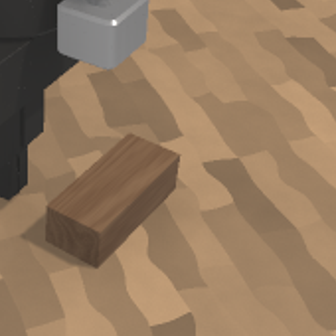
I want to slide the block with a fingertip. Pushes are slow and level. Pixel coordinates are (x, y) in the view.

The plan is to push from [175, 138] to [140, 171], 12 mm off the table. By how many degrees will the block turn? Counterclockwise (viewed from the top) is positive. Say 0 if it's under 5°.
0
